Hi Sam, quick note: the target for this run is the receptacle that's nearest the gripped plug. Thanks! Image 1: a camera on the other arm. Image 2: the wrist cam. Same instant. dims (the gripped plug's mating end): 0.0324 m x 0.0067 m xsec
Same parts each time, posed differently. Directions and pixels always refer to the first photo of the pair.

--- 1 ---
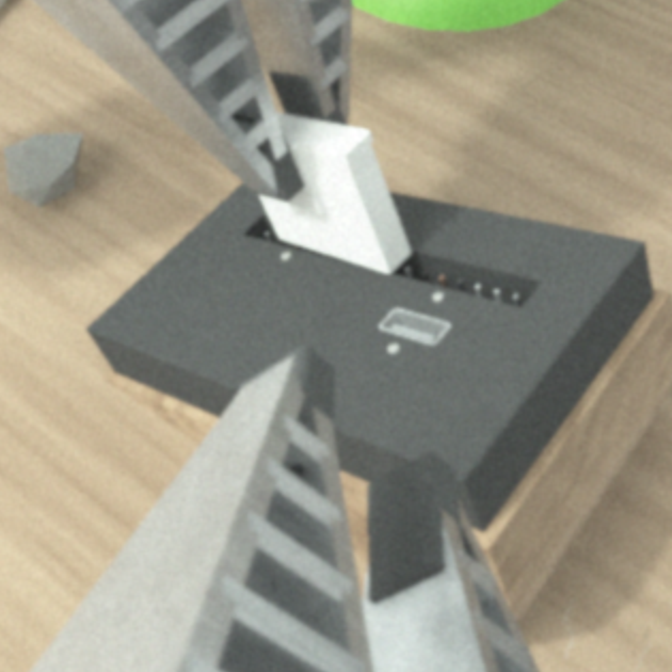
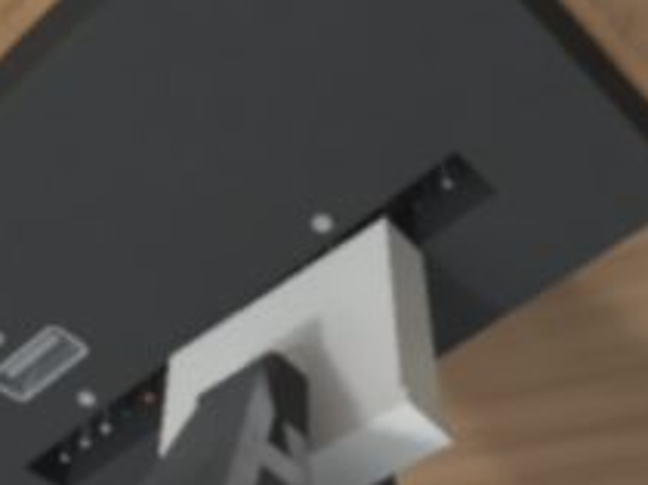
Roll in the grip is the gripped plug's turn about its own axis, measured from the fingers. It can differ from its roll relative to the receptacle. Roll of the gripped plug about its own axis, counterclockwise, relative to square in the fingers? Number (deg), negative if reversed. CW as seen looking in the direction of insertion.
0
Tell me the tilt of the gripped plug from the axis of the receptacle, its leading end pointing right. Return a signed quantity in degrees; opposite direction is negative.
0
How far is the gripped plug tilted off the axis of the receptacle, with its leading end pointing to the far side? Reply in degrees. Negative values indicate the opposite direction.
0
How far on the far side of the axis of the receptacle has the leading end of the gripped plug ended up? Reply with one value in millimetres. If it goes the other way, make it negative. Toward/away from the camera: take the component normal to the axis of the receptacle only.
-9

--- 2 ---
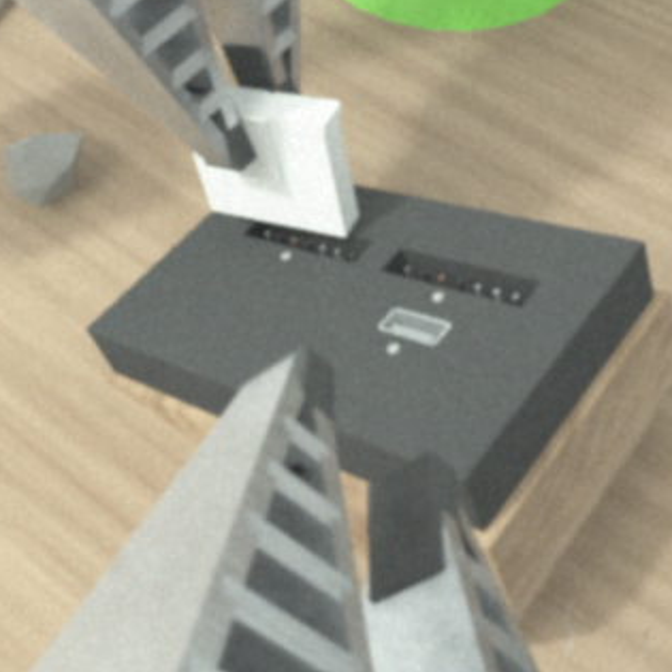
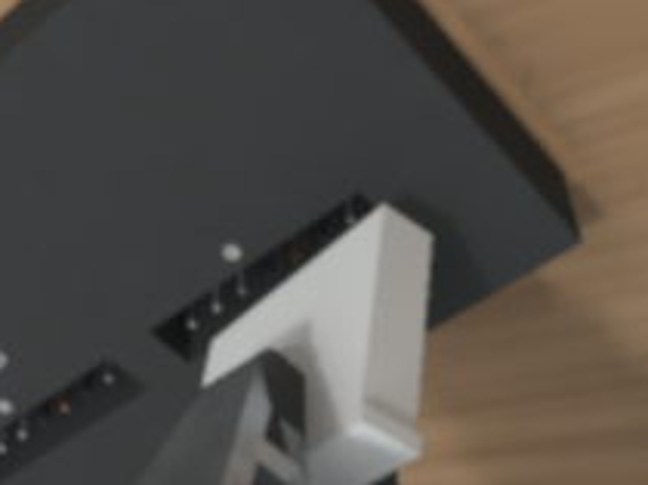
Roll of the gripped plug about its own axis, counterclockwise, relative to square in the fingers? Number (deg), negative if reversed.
12
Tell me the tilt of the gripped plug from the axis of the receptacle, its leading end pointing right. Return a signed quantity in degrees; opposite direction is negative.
-7
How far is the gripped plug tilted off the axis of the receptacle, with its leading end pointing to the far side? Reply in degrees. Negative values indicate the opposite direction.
8
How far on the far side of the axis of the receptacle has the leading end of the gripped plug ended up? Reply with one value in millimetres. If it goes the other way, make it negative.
6

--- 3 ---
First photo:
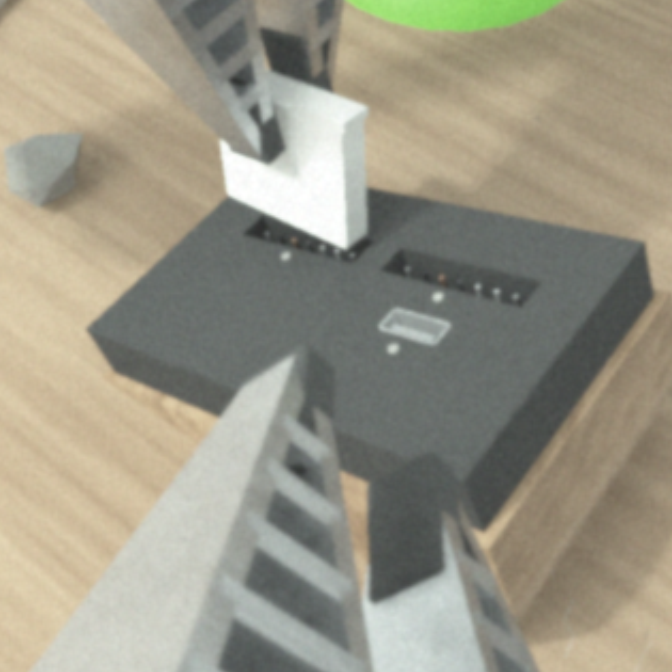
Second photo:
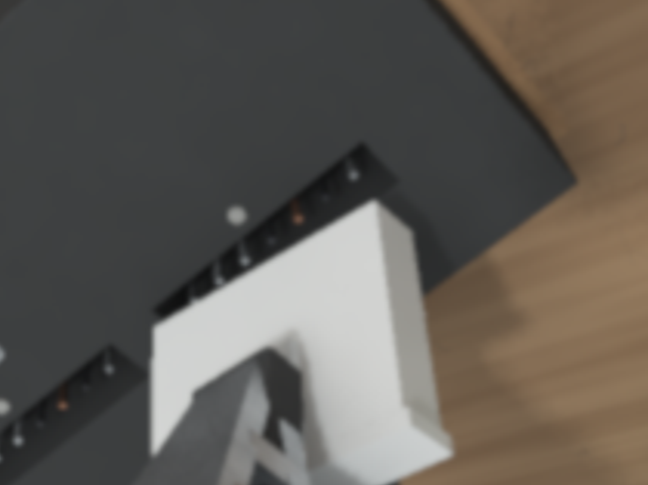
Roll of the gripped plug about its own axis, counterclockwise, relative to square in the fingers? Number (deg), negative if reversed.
-1
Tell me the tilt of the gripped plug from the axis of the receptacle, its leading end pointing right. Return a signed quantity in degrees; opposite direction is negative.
-16
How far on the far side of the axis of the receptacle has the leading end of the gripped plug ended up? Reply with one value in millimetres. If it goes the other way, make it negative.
0

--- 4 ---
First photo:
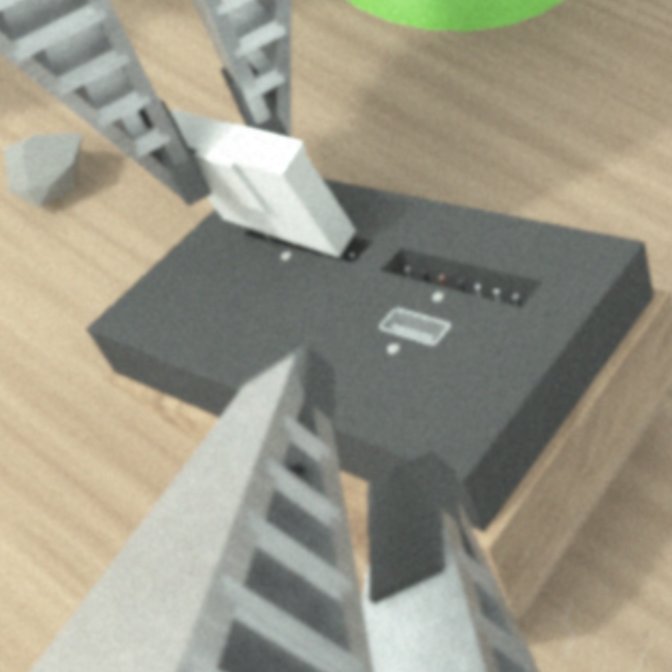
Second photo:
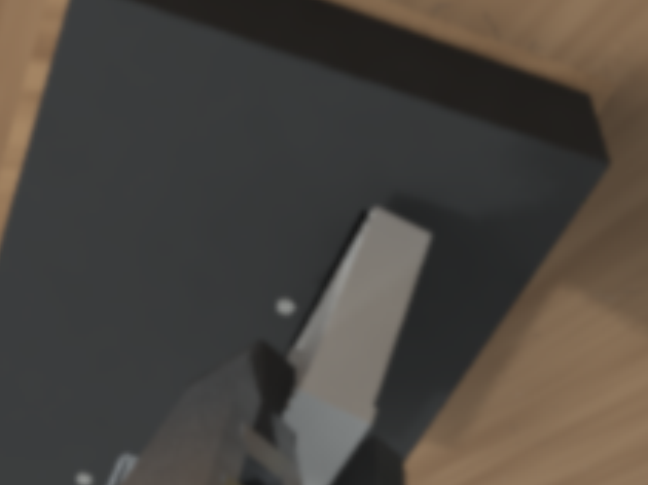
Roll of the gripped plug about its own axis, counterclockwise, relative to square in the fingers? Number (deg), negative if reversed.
30
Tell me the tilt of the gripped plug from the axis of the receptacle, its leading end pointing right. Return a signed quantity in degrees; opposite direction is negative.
8
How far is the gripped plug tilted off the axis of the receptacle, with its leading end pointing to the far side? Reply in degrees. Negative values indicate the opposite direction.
14
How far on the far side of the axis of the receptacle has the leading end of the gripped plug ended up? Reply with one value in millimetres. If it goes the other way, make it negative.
3

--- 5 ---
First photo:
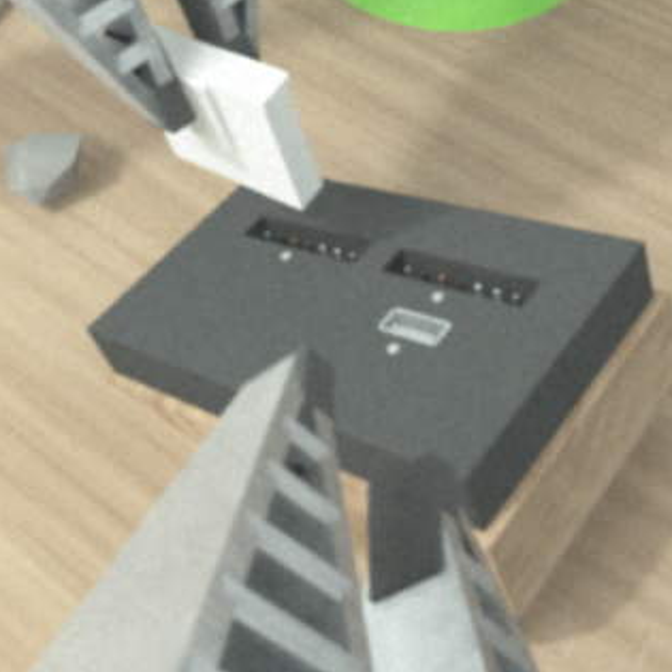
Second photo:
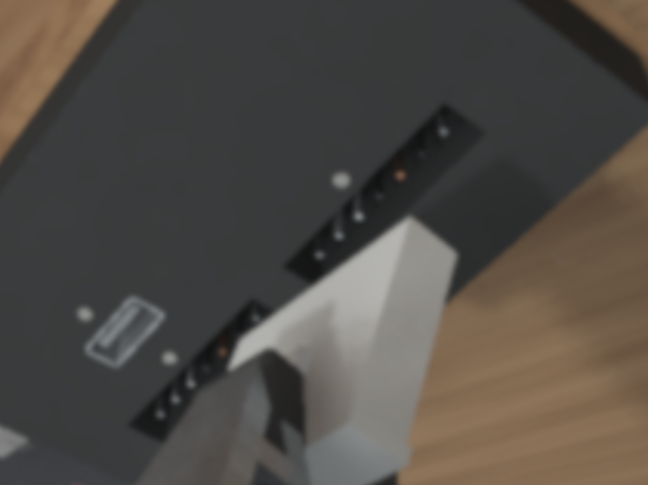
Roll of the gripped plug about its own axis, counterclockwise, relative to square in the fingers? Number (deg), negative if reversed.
13
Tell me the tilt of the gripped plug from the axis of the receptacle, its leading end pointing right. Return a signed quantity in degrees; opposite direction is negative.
-1
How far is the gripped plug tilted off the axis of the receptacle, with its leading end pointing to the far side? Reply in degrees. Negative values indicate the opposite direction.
16
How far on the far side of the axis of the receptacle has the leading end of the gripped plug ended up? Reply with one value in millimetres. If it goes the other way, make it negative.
-4

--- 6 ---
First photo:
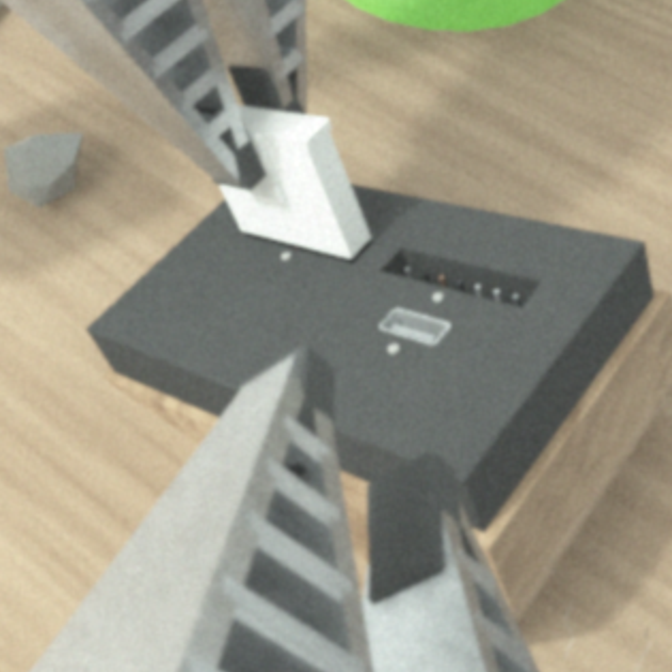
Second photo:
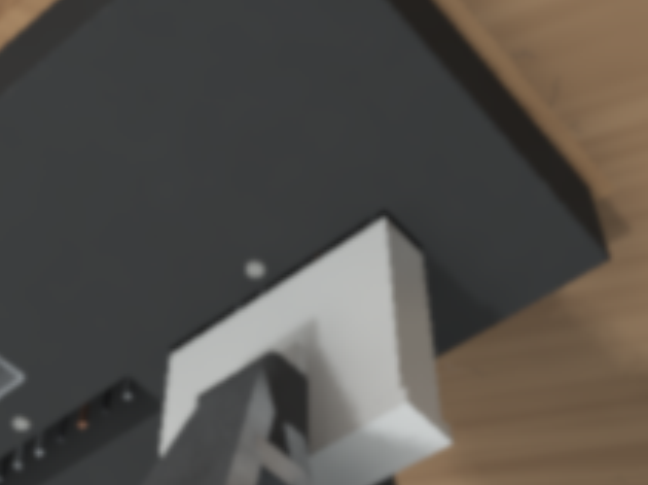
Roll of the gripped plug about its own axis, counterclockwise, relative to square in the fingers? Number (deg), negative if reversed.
0
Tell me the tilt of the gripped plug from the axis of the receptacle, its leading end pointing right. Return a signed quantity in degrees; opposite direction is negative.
0
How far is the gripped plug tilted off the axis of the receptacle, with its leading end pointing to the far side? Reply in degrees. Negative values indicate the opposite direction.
0
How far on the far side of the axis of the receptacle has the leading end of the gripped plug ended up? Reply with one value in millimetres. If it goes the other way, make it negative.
0
